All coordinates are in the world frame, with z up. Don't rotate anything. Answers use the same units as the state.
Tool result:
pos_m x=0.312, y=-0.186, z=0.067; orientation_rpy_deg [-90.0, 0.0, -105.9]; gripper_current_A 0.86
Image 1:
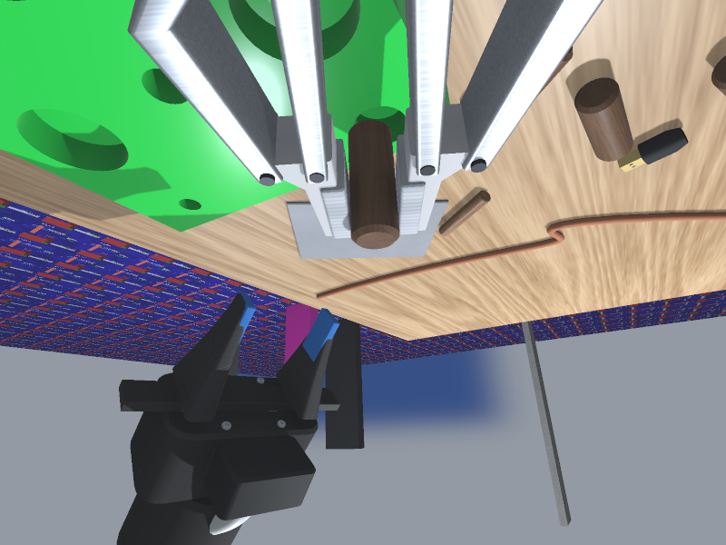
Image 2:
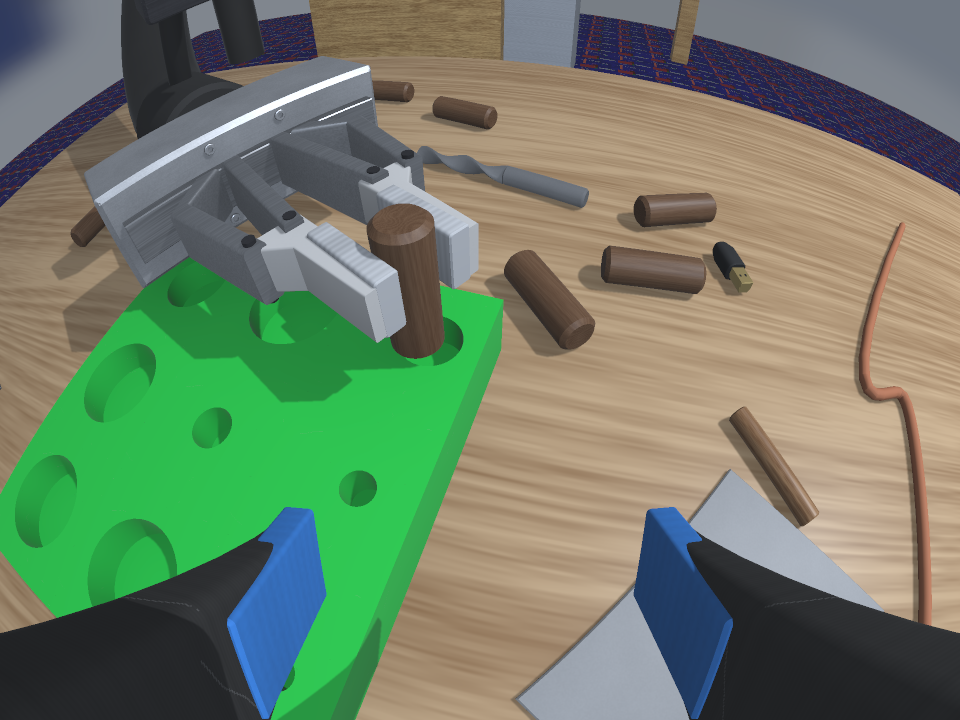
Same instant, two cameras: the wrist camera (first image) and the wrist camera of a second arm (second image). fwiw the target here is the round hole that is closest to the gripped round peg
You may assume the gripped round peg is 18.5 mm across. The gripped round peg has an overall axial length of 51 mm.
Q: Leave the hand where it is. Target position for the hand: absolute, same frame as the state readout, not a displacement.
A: x=0.312, y=-0.186, z=0.067
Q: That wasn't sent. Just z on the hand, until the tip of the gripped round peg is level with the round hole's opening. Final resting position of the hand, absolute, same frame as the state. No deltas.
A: x=0.312, y=-0.186, z=0.064
